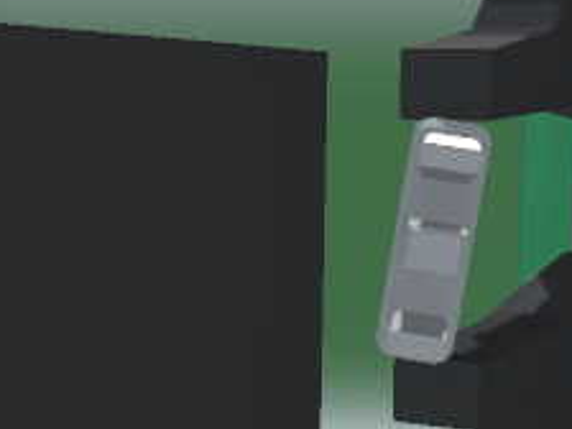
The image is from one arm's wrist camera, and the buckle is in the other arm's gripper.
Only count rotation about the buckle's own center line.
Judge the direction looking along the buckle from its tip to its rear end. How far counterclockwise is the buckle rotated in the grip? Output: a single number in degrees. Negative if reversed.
-9

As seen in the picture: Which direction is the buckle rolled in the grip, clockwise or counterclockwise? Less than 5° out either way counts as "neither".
Clockwise
